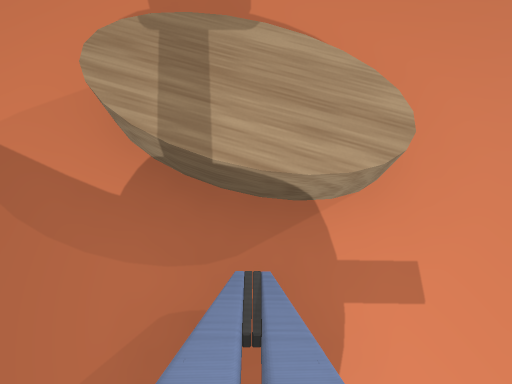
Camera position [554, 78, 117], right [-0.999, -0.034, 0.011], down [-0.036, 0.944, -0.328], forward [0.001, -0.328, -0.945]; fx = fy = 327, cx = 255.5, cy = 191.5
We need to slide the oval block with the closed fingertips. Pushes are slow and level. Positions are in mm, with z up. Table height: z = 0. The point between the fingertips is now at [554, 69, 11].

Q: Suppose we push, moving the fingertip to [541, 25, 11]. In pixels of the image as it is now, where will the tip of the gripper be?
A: [293, 152]

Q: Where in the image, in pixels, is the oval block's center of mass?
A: [243, 107]

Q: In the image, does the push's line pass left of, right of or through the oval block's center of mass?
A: Right of it

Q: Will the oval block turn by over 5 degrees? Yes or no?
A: Yes

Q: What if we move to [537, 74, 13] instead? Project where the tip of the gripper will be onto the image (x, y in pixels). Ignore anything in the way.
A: [307, 296]
